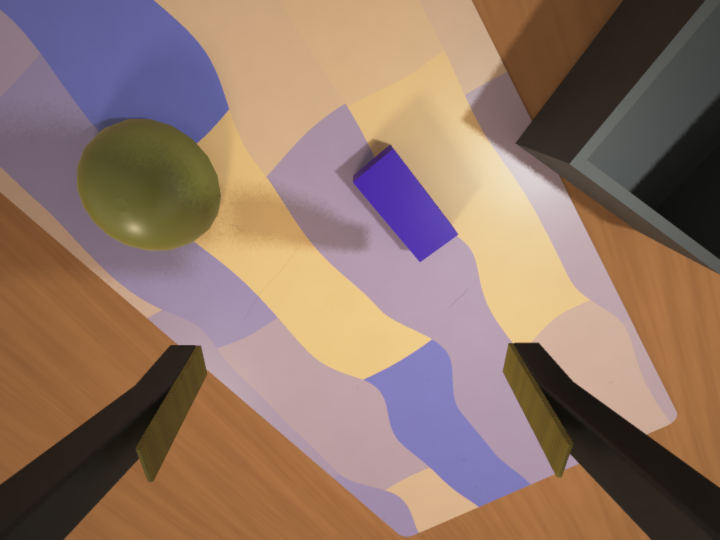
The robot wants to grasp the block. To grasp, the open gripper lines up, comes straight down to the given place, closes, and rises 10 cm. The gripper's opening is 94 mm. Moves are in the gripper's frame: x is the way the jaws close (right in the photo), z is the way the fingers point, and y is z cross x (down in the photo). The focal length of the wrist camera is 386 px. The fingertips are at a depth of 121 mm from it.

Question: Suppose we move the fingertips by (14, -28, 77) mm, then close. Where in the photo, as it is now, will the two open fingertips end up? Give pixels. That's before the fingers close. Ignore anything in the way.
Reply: (283, 201) and (487, 201)

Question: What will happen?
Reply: It's held firmly, and lifts cleanly.

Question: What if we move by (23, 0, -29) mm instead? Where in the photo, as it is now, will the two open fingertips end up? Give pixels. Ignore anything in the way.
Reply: (257, 436) and (639, 432)

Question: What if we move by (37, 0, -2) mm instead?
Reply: (322, 361) and (624, 359)

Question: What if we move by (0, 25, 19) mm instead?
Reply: (234, 380) and (478, 378)

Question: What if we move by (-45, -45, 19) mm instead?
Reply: (51, 202) and (362, 202)

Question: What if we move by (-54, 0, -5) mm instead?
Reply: (18, 371) and (333, 368)

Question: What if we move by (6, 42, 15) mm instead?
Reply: (251, 421) and (489, 418)

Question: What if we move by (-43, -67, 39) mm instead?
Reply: (76, 117) and (367, 117)
